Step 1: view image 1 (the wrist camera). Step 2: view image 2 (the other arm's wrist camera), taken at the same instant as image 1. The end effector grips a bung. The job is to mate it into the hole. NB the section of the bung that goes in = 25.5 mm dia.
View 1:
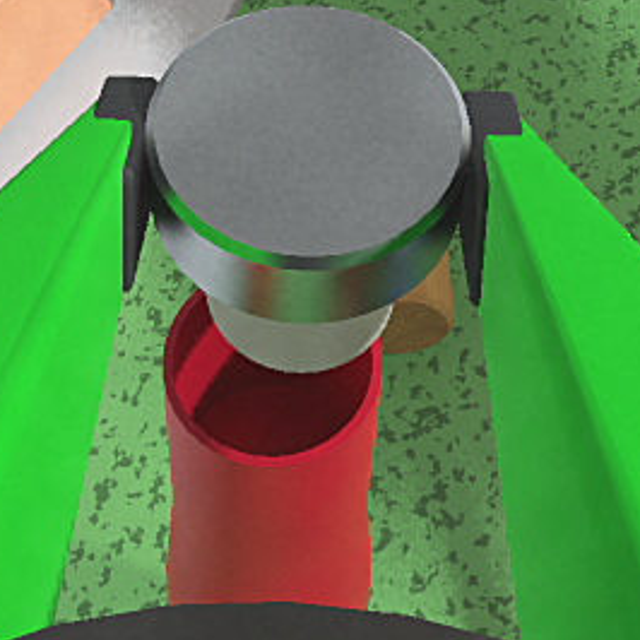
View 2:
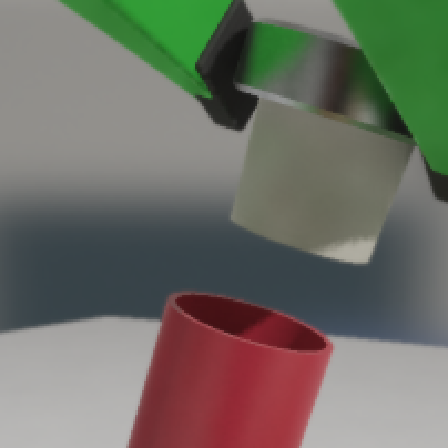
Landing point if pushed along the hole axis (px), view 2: x=271, y=328
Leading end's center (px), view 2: x=299, y=238
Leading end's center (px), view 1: x=300, y=283
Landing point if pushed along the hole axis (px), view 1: x=297, y=350

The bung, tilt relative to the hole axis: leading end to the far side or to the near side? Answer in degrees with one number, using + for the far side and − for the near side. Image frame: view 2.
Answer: 1
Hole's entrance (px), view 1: x=272, y=357

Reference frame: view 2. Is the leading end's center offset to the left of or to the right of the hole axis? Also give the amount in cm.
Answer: Right, 0.35 cm
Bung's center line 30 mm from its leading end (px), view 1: x=308, y=133
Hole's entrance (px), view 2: x=251, y=321
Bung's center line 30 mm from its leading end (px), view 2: x=356, y=62
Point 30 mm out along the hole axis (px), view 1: x=275, y=223
